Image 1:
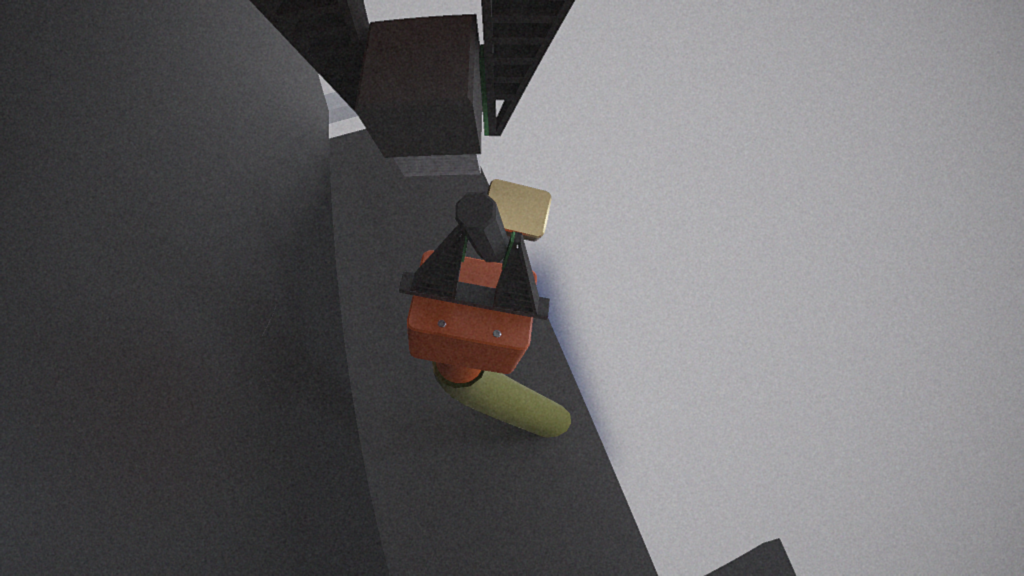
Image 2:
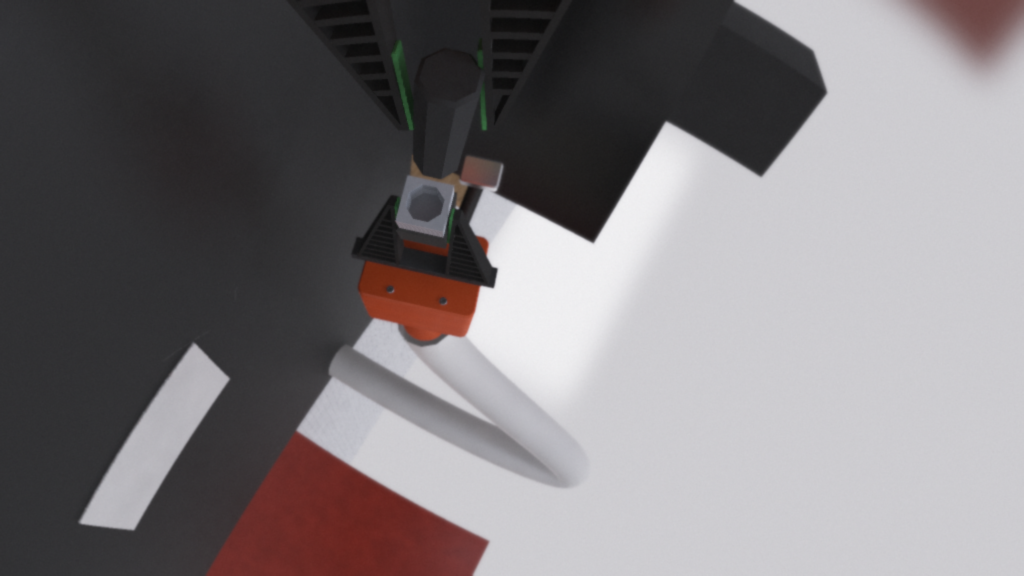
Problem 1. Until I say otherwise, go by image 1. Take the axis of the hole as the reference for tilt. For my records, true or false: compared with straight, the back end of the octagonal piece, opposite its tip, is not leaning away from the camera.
True
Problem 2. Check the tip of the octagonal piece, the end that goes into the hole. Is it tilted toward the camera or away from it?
Away from it
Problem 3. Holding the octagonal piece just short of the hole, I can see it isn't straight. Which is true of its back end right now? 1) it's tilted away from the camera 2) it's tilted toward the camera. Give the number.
2
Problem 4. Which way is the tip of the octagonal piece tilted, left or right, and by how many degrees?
Left, 4 degrees
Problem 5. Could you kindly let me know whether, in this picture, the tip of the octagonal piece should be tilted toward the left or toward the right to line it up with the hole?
The tip should be tilted toward the right.
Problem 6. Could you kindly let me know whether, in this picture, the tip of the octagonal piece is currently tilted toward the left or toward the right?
The tip is tilted toward the left.
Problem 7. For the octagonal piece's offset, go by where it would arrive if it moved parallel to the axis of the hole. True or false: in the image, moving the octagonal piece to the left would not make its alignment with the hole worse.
True
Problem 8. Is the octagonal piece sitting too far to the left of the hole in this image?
No
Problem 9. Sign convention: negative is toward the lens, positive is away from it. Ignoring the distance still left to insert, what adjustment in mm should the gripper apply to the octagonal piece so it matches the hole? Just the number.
7.6
